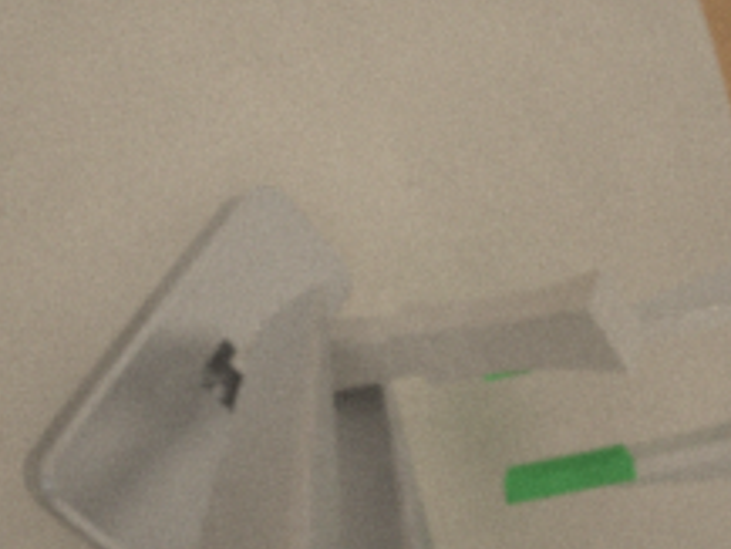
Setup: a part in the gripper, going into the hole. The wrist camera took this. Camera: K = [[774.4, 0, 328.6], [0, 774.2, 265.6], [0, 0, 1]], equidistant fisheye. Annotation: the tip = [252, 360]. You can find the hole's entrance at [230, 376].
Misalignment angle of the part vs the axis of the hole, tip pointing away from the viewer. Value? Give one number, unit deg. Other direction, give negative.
+2.1
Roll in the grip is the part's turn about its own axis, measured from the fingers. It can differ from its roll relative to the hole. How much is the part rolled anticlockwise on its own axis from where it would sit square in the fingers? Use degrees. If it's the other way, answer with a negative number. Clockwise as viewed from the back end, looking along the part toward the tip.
0.0
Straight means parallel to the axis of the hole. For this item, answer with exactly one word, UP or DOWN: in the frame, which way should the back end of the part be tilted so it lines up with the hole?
UP
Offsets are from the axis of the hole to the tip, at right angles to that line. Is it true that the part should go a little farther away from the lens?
No
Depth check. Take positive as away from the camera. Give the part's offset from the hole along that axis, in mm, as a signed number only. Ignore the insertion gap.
+2.6
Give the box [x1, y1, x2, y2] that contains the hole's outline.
[198, 341, 261, 411]
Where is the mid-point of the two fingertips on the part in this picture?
[322, 337]
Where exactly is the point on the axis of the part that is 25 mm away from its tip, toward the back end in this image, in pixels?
[325, 354]
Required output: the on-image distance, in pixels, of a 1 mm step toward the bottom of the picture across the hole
4.6
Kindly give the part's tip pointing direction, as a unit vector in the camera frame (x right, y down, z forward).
[-0.62, 0.15, 0.77]
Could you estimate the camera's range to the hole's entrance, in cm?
16.8 cm
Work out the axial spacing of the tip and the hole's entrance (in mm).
5.4 mm
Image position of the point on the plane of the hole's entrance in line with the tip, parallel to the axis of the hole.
[238, 363]
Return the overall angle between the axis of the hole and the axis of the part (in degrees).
2.9 deg
